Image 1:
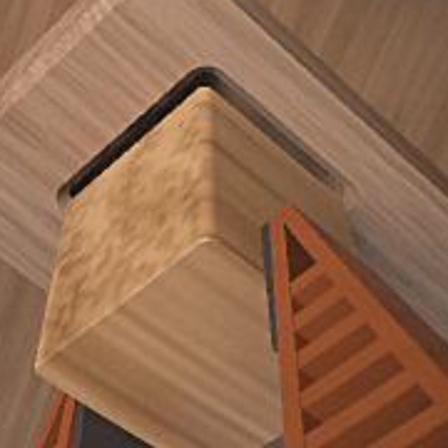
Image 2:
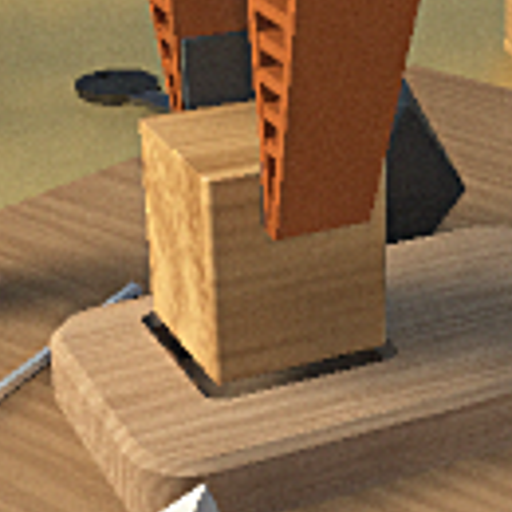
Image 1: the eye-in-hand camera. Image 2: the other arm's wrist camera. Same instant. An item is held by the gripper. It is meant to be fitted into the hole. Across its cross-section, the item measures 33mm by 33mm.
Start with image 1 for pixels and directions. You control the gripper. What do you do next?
It's lined up and straight, so slide it straight in.
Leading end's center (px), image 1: [205, 207]
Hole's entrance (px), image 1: [207, 200]
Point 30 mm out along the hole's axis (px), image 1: [209, 323]
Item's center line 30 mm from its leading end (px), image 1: [208, 333]
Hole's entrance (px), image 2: [268, 334]
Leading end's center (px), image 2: [267, 326]
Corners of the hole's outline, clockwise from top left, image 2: [149, 316], [312, 281], [390, 353], [216, 396]
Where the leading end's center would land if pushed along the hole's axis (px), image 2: [268, 335]
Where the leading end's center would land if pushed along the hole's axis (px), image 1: [205, 201]

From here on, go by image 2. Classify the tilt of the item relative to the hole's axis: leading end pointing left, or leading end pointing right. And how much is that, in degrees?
0°
